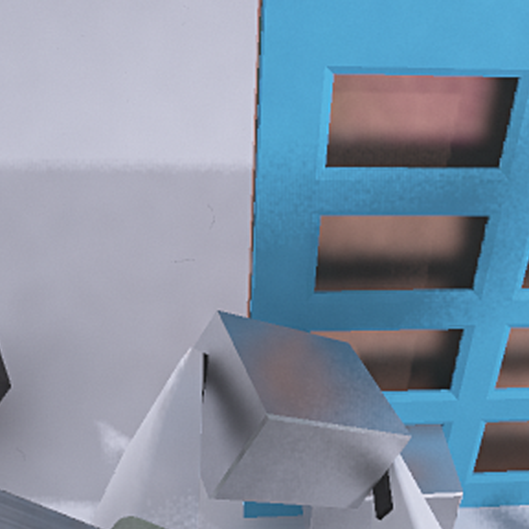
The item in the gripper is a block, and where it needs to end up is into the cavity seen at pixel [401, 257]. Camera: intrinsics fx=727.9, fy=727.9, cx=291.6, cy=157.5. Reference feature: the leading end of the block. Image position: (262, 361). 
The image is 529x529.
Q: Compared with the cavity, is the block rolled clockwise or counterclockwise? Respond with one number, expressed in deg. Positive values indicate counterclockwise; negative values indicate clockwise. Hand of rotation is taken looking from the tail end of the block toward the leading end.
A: -31
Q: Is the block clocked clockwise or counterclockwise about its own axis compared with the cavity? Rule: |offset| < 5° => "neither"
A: Clockwise
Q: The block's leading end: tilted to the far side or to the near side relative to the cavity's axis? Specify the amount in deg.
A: Near side, 5°
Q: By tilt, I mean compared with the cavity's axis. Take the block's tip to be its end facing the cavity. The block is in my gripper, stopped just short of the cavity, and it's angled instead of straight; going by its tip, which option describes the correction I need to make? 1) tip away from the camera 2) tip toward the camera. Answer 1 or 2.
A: 1
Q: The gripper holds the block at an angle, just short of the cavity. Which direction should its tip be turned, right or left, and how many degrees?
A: Right, 17 degrees
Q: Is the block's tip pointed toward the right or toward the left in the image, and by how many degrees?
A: Toward the left, 17°
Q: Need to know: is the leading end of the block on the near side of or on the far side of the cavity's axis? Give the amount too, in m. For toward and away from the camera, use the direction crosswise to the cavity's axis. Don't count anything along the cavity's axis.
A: Far side, 0.0101 m
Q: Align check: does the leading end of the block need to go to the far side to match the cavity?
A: No
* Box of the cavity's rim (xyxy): [314, 217, 491, 296]
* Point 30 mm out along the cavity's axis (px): (436, 353)
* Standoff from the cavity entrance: 0.0127 m
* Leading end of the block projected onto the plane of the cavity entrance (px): (259, 321)
